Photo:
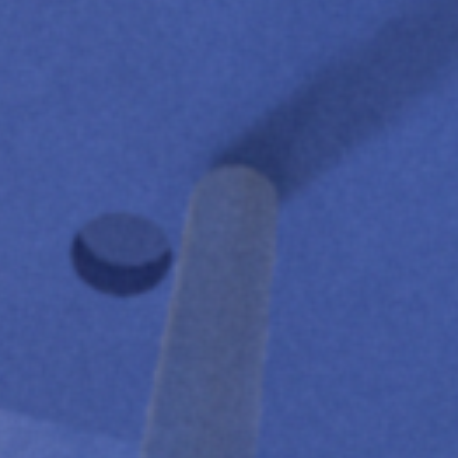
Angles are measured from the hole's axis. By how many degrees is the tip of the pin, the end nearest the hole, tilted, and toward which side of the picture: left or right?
2° to the right
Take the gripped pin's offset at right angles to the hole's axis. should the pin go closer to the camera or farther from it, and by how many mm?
farther from the camera, 8 mm
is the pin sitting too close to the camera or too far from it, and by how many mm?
too close to the camera, 8 mm
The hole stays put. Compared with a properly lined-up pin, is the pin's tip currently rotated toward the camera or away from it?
The tip is rotated 2° away from the camera.
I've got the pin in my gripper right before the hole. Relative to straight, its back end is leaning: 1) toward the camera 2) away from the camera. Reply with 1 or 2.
1
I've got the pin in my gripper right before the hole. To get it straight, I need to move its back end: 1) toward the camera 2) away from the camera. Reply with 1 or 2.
2
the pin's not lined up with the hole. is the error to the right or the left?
to the right
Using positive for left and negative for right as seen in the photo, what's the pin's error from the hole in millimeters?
-9 mm
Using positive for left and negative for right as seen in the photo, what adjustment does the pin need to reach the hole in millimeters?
+9 mm
